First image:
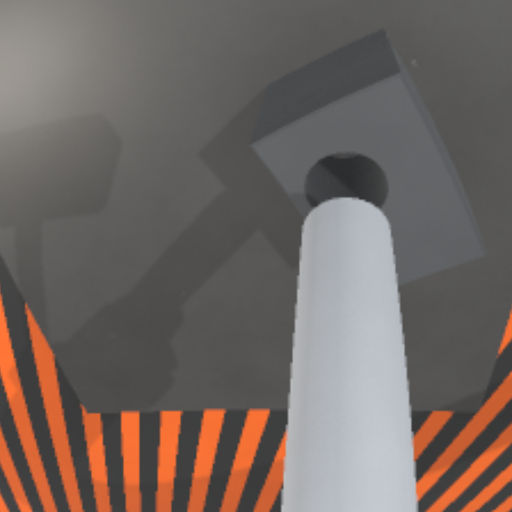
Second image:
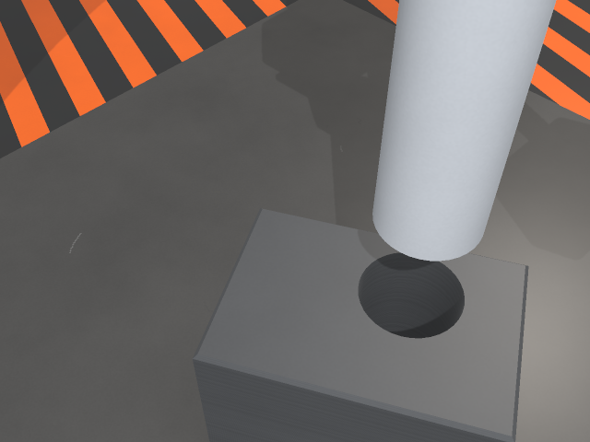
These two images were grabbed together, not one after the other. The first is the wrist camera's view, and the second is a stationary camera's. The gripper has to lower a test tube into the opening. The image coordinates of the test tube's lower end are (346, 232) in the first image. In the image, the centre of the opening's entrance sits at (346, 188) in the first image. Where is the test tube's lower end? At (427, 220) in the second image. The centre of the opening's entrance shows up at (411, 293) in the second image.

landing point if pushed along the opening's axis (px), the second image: (412, 291)
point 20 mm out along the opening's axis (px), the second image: (420, 248)
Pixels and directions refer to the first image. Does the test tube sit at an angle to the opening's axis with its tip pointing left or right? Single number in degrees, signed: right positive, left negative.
0
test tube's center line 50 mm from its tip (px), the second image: (463, 54)
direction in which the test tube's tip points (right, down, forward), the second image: [0.00, 0.68, 0.73]
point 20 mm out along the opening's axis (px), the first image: (347, 215)
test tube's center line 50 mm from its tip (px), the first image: (348, 338)
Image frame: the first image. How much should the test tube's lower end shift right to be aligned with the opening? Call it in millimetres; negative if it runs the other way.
0.6
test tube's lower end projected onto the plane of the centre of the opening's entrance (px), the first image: (344, 188)
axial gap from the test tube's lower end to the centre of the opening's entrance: 30.8 mm
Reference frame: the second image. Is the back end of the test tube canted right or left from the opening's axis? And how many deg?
0°
